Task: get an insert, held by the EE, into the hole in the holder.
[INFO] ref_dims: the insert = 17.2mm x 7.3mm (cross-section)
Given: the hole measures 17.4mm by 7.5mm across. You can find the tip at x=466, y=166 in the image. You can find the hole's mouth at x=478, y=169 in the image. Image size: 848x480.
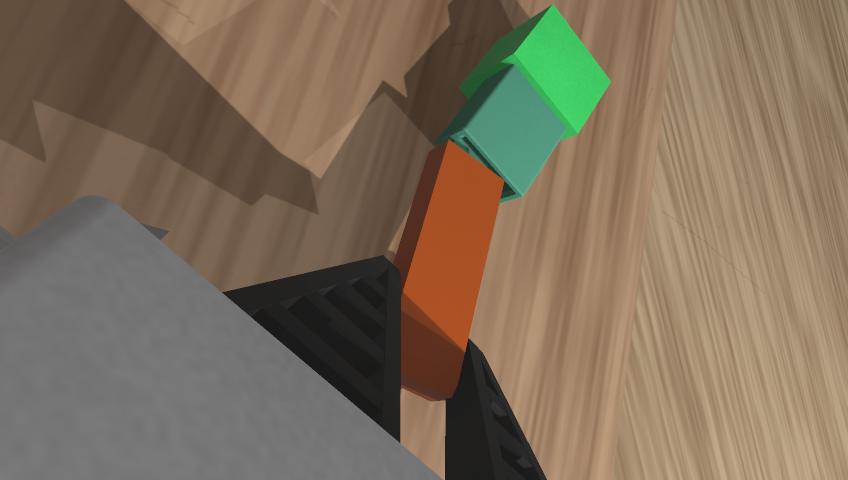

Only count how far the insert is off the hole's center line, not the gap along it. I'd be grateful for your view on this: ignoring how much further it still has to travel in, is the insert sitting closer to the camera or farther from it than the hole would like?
closer
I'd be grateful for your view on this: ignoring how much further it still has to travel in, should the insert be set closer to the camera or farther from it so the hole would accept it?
farther
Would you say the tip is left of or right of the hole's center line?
left
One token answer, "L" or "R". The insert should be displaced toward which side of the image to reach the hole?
R
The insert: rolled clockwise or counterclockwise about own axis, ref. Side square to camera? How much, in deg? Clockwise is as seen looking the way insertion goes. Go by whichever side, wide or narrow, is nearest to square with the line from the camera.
32.1 degrees clockwise
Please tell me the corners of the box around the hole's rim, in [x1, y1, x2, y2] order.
[445, 138, 511, 198]
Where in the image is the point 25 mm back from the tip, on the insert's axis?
x=441, y=259
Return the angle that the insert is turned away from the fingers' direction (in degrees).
37.5
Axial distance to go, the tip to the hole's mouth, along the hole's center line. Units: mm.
4.9 mm
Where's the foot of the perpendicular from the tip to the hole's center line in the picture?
x=468, y=183
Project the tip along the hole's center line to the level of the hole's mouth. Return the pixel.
x=477, y=152
